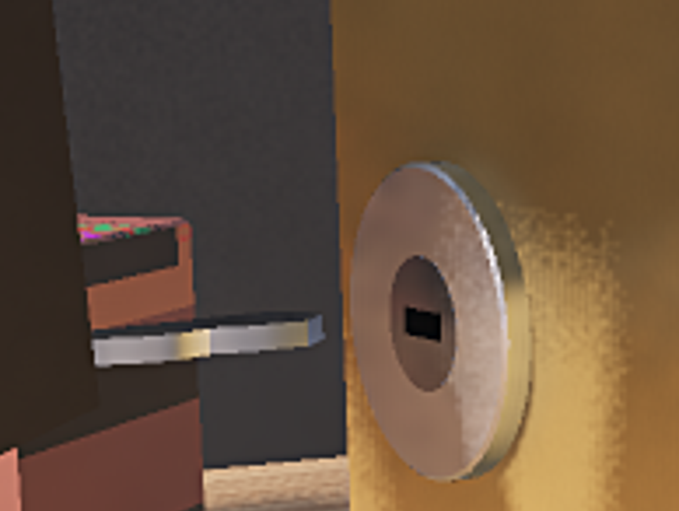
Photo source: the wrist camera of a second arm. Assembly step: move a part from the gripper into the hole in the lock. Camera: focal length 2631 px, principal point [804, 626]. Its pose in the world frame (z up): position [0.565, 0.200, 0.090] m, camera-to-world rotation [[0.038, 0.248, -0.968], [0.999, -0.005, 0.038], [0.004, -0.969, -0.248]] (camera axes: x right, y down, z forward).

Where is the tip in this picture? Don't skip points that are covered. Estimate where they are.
[316, 325]

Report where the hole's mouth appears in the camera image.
[422, 324]

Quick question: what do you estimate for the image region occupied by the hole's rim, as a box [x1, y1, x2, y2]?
[403, 305, 442, 342]

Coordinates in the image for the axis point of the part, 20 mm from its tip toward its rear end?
[115, 347]

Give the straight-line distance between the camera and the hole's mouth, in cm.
24.8 cm

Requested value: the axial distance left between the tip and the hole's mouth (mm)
11 mm

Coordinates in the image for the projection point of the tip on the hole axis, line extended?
[317, 333]

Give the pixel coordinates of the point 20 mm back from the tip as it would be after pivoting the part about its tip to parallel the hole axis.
[105, 343]

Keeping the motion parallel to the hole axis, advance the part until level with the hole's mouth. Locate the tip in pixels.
[421, 316]

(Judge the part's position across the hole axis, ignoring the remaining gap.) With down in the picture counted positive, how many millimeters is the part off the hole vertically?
-1 mm

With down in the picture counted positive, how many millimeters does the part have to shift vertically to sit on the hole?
1 mm

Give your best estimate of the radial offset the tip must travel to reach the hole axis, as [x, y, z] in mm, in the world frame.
[0.1, 0.1, -0.7]

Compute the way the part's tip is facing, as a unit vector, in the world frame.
[-0.65, 0.76, 0.00]

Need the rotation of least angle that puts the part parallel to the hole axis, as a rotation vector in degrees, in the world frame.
[0, 0, -6]

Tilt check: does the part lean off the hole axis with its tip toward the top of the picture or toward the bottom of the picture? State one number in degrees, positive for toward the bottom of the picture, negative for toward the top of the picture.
-1

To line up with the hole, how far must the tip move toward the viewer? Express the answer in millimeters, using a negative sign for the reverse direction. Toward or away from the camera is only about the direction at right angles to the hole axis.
0
